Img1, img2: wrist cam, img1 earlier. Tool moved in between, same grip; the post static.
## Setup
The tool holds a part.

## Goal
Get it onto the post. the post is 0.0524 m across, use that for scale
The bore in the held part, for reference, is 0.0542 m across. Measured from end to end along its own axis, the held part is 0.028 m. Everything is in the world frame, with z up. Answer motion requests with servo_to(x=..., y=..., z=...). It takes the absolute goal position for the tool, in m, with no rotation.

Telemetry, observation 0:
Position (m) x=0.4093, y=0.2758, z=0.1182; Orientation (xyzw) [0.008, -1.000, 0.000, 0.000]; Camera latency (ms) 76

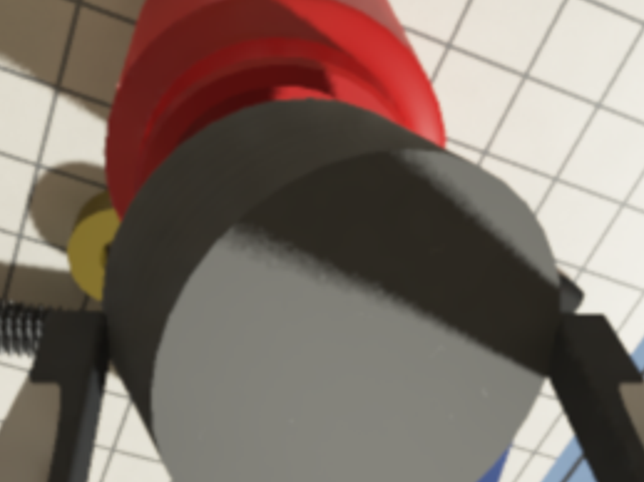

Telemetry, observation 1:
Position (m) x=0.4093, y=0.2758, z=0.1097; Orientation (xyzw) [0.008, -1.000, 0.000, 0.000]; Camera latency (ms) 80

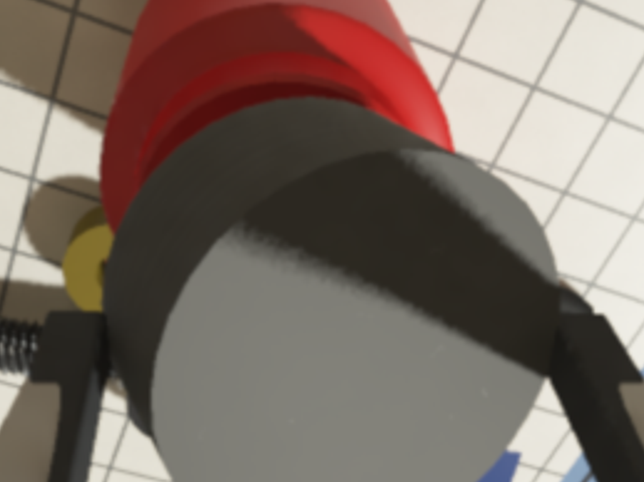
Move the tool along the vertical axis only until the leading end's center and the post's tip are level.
servo_to(x=0.4093, y=0.2758, z=0.0874)
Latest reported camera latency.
80 ms
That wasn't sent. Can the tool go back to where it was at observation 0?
servo_to(x=0.4093, y=0.2758, z=0.1182)
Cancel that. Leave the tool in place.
servo_to(x=0.4093, y=0.2758, z=0.1097)
